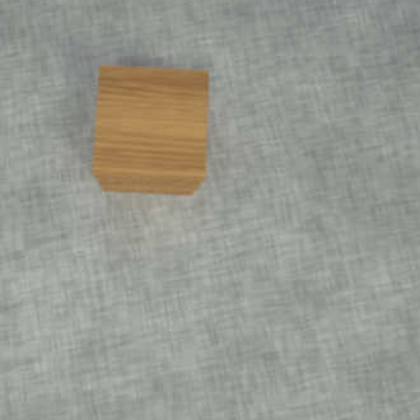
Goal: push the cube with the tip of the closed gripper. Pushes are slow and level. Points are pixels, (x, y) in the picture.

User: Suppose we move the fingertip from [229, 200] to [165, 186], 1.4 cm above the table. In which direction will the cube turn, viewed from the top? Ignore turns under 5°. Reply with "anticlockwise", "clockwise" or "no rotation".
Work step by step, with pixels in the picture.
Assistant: In the picture, it goes mostly left.
The center of mass is at [150, 137]. Projected to the push's height, it's at [149, 145].
The push's line passes below the center of mass.
Pushing left, below the center of mass, turns it clockwise.
Answer: clockwise
